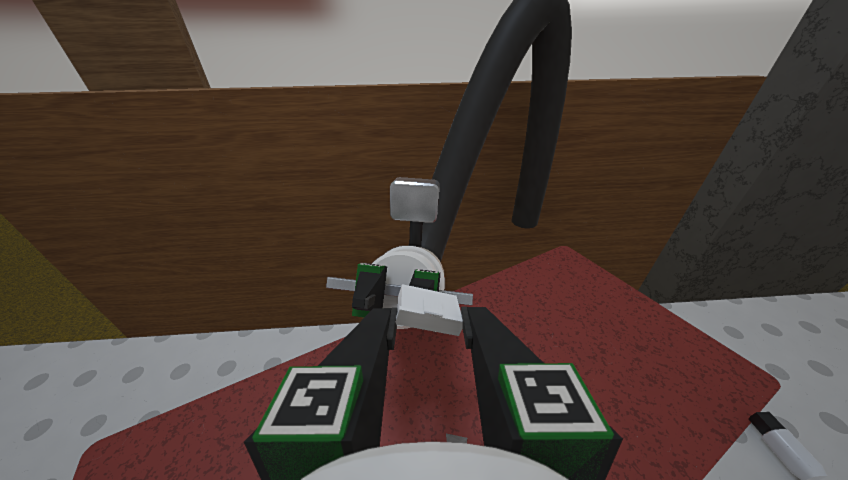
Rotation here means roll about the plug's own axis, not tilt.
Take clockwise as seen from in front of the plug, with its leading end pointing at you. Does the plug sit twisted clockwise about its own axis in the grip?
no
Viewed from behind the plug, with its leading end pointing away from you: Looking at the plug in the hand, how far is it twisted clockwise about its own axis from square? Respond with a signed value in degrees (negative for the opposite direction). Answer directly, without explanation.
+18
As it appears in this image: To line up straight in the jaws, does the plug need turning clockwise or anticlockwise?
anticlockwise
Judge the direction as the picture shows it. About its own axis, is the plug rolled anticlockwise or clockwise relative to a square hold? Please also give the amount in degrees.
18 degrees clockwise
